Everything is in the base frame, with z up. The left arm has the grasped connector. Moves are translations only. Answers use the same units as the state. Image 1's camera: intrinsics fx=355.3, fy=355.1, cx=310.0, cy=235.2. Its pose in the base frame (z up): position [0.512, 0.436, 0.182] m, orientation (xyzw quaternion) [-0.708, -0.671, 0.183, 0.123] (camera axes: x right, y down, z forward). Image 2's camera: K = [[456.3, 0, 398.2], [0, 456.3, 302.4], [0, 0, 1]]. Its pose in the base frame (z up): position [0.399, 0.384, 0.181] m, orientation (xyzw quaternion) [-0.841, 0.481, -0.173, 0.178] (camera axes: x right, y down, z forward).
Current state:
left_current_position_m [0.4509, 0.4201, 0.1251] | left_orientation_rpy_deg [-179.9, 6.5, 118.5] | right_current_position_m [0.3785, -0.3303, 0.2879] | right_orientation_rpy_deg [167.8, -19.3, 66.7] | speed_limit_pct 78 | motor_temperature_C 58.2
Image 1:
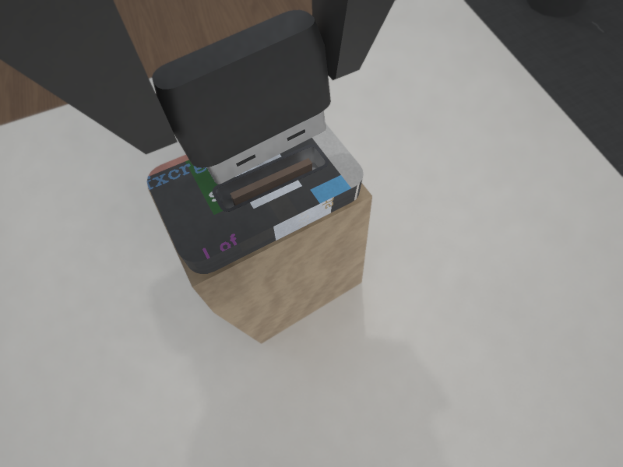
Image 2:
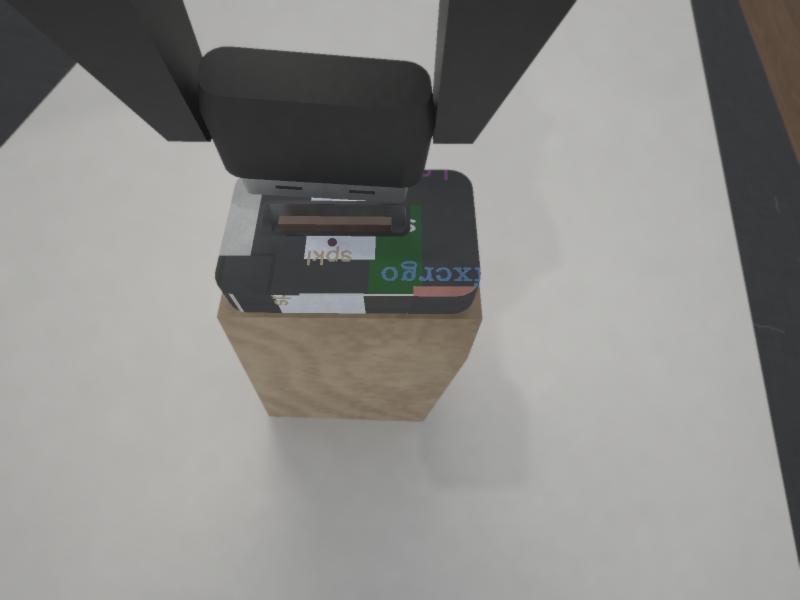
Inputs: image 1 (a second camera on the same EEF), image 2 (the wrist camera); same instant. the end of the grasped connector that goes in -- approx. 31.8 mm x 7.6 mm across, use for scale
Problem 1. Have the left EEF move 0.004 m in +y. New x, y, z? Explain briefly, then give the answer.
Now at [0.4509, 0.4201, 0.1251]
Move by [0.0000, 0.0040, 0.0000]
x: 0.4509 + 0.0000 = 0.4509
y: 0.4201 + 0.0040 = 0.4241
z: 0.1251 + 0.0000 = 0.1251
Final answer: [0.4509, 0.4241, 0.1251]
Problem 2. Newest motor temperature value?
58.2 C
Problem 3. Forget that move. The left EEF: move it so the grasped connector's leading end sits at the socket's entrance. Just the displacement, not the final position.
[0.0006, -0.0011, -0.0112]
